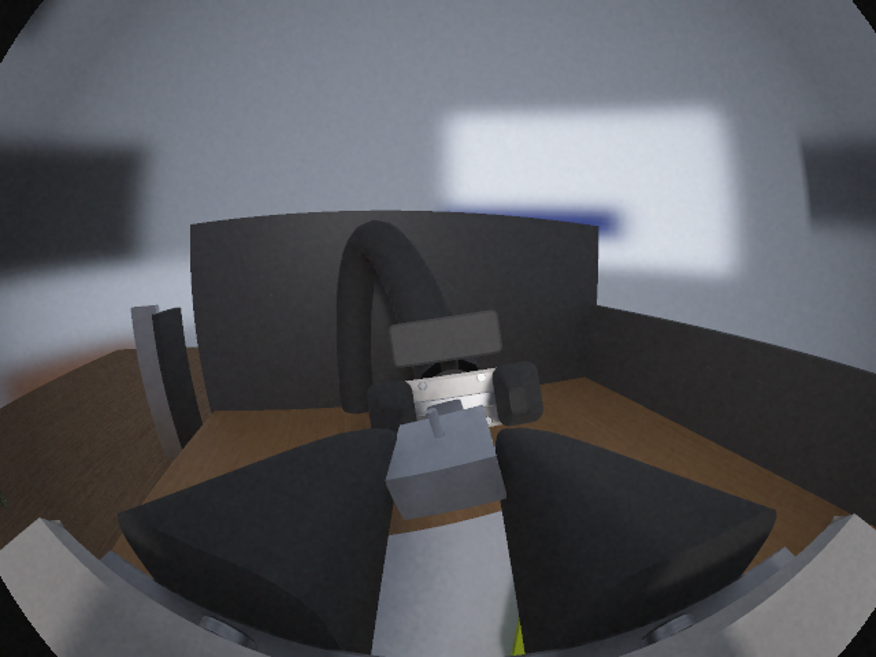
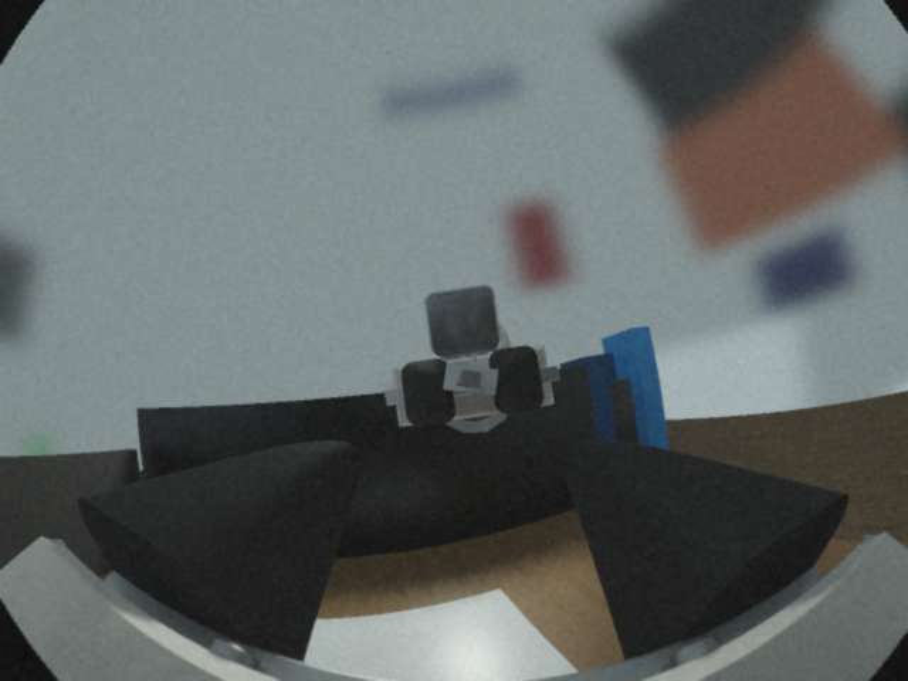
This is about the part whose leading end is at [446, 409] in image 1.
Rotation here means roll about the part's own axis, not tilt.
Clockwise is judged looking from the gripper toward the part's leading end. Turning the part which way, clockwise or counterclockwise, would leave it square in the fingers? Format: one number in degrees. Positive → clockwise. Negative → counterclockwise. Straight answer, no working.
16
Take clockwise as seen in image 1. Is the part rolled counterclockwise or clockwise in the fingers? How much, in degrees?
16° counterclockwise
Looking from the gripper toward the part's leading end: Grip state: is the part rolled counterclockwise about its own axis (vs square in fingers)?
yes
